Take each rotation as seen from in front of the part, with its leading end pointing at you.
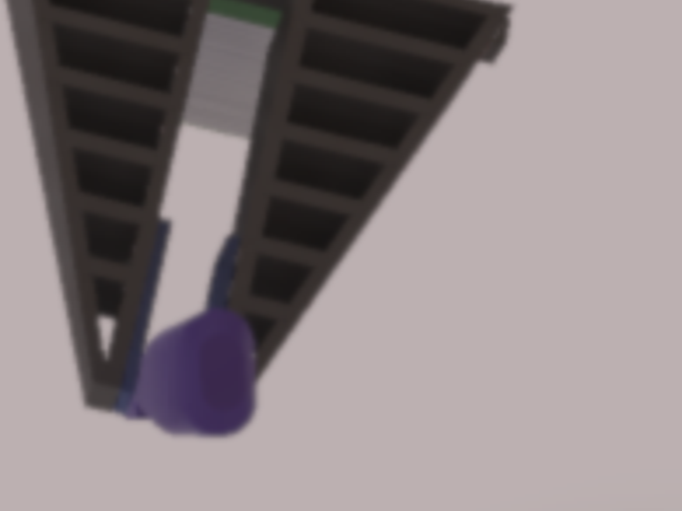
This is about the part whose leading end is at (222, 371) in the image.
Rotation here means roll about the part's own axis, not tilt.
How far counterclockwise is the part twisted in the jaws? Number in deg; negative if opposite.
17
